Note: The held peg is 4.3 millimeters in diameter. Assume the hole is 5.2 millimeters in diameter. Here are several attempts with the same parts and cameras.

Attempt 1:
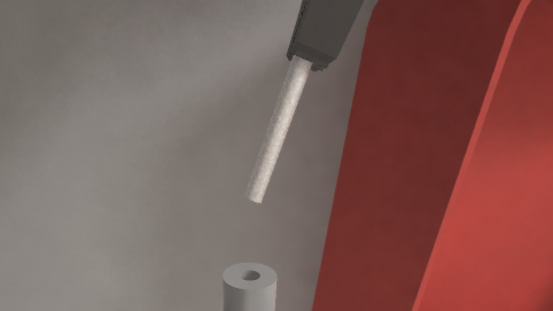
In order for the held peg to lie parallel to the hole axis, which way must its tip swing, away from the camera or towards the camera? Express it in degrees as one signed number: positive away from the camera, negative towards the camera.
10
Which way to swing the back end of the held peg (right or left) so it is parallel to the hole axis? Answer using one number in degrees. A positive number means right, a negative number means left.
-19
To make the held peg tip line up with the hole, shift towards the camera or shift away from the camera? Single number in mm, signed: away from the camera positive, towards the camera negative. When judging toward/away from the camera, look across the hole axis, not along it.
-5.0
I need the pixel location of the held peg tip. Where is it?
(252, 199)
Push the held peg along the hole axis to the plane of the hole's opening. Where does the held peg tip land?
(250, 265)

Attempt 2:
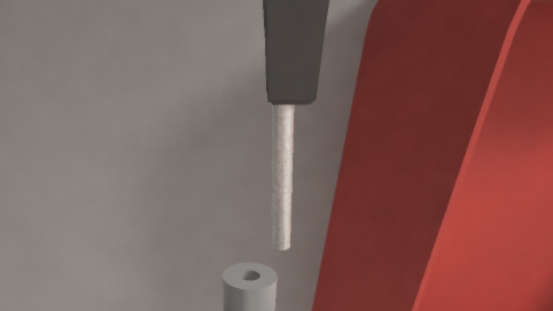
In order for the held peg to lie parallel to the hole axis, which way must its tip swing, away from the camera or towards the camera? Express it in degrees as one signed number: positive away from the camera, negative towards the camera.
3
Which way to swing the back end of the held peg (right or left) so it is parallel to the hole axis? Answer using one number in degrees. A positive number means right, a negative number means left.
3
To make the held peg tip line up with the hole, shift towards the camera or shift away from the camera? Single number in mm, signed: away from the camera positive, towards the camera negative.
2.7
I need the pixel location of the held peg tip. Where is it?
(280, 246)
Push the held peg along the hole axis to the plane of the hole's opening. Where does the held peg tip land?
(278, 282)

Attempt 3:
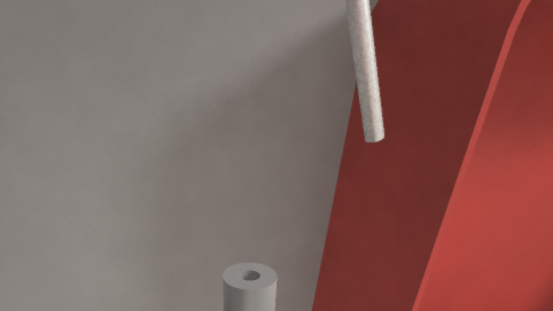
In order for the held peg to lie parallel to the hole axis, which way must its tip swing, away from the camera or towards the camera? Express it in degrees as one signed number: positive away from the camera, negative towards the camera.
-8
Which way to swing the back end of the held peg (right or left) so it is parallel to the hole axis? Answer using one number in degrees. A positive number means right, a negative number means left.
18
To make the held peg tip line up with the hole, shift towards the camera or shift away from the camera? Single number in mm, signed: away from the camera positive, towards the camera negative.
-14.9
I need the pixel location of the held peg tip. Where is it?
(374, 138)
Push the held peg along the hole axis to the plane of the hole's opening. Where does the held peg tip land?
(353, 257)

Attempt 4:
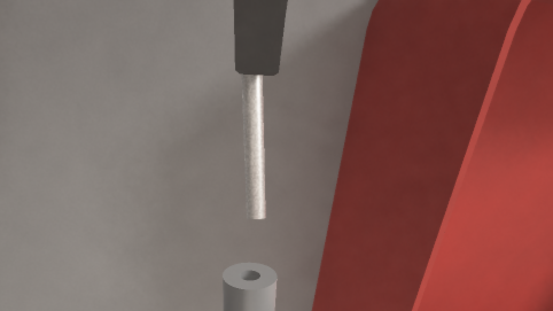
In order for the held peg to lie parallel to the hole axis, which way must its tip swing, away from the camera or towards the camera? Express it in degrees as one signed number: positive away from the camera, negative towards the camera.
15
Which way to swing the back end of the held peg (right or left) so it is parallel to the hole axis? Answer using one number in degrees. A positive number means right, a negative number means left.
3
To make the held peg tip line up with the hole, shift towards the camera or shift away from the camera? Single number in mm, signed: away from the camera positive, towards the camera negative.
0.5
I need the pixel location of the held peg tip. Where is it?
(256, 217)
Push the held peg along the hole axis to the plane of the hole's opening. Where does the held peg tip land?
(254, 276)

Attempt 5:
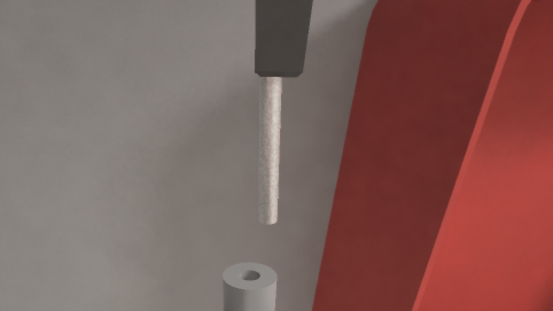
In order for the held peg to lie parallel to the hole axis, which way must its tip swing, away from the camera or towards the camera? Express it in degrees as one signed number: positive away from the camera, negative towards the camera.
-2
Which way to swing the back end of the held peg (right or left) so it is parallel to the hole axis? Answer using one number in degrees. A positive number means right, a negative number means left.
2
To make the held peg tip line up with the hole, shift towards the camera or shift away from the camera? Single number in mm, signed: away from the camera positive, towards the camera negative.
-1.3
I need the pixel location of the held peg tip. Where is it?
(267, 220)
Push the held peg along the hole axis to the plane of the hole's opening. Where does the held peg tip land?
(265, 273)
